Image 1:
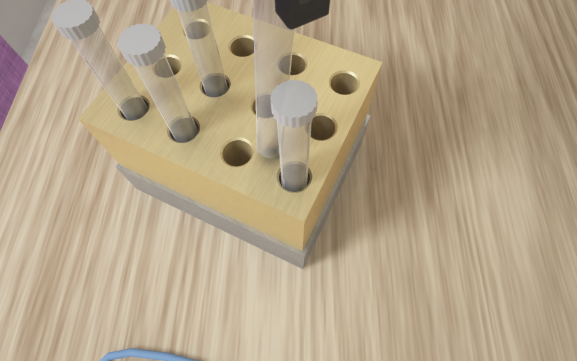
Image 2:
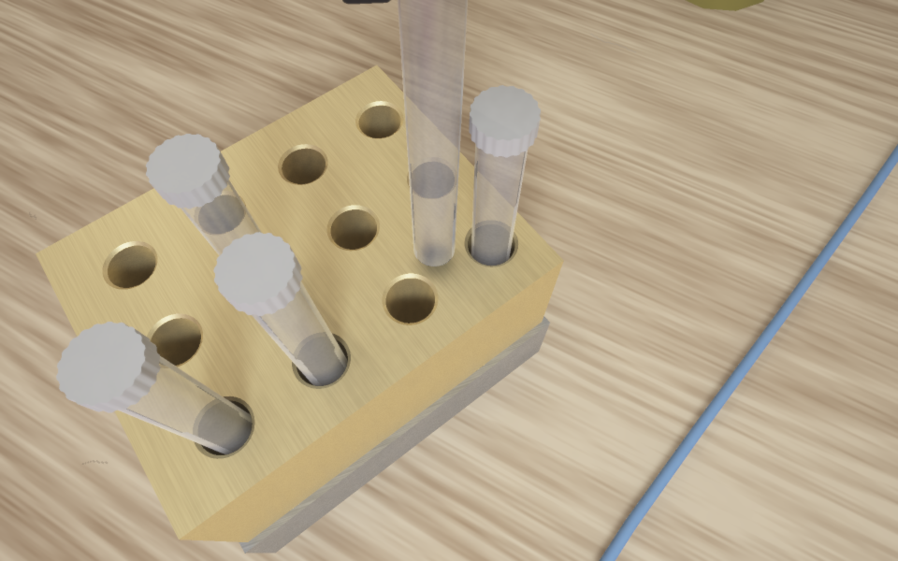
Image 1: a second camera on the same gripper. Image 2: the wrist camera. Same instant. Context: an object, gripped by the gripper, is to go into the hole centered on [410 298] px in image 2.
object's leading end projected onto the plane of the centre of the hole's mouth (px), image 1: (270, 151)
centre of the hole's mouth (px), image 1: (237, 152)
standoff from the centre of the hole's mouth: 3.4 mm
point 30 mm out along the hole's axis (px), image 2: (401, 254)
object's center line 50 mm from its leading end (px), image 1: (272, 81)
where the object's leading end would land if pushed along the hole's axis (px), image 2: (434, 255)
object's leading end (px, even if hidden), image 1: (269, 147)
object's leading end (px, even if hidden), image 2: (434, 250)

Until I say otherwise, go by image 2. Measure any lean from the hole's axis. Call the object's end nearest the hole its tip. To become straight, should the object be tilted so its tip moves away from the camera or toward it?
It should be tilted so its tip moves away from the camera.

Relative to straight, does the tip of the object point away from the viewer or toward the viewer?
toward
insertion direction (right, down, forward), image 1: [0.02, 0.43, 0.90]

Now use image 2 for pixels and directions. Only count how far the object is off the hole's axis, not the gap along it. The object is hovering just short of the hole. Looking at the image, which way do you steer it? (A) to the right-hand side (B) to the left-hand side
B

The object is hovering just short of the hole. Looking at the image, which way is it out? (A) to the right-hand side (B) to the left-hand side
A
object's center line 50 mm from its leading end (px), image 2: (433, 140)

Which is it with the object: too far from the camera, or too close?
Too far from the camera, 14.1 mm.

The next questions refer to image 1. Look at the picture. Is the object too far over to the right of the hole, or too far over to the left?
right

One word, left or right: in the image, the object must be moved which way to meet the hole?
left
